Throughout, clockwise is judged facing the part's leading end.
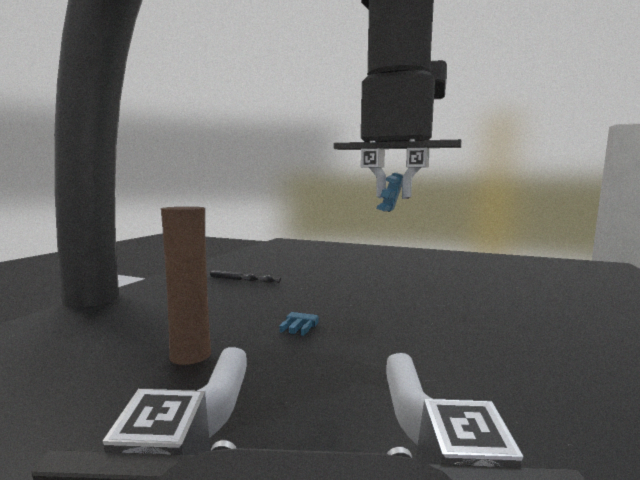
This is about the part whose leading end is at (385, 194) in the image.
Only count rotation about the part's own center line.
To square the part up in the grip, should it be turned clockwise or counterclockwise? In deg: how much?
Counterclockwise, 17°
